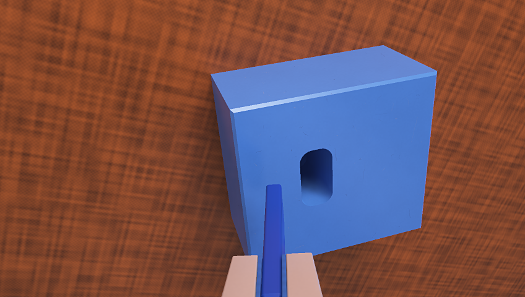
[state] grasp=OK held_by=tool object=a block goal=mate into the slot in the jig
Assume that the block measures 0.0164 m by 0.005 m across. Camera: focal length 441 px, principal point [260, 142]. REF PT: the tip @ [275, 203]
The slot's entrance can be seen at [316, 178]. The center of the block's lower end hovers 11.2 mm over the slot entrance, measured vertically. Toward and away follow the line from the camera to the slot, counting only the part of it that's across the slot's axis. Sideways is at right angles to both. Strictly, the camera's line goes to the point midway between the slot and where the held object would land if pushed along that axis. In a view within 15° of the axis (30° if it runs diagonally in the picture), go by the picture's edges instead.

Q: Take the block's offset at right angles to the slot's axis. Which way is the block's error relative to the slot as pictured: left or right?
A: Left
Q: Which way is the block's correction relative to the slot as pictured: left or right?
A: Right
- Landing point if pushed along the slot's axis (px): [266, 186]
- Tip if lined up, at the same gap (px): [328, 194]
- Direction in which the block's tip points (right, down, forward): [0.04, -0.45, 0.89]
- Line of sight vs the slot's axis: 38°
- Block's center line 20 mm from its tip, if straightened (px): [295, 241]
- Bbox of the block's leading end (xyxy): [269, 185, 281, 221]
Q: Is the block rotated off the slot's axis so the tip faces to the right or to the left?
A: Right
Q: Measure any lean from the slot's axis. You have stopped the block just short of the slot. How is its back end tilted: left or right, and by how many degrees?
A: Left, 15°
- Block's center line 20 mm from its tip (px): [274, 242]
